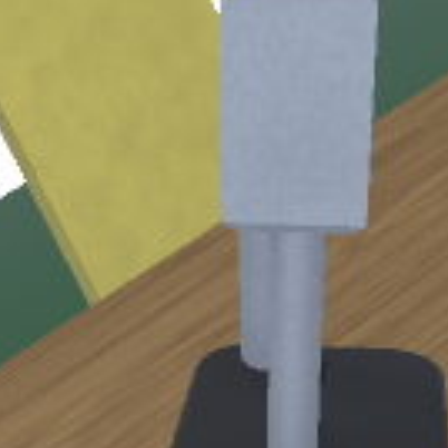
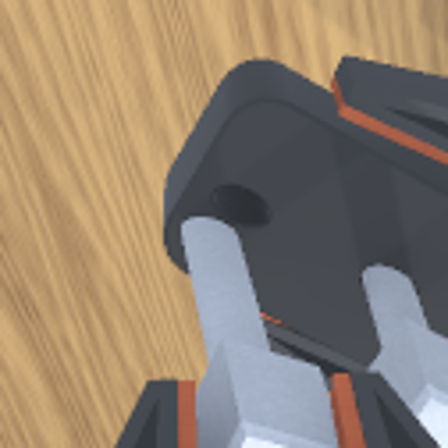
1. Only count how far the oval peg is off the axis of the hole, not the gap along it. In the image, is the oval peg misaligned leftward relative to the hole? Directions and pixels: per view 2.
Yes
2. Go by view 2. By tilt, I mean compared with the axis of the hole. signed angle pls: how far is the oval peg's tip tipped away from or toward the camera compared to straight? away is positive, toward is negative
-3°
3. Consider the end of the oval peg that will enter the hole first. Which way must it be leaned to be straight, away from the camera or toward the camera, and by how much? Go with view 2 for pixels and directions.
Away from the camera, 3°
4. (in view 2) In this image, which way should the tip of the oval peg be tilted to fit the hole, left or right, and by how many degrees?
Right, 5 degrees
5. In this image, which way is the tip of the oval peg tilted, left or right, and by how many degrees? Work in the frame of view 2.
Left, 5 degrees
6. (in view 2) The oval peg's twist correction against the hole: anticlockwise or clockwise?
The twist correction is clockwise.
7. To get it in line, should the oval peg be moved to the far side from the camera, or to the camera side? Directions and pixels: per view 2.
To the camera side, 3.3 mm.
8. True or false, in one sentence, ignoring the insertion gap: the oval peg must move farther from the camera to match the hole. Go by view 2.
False, it must not move farther from the camera.
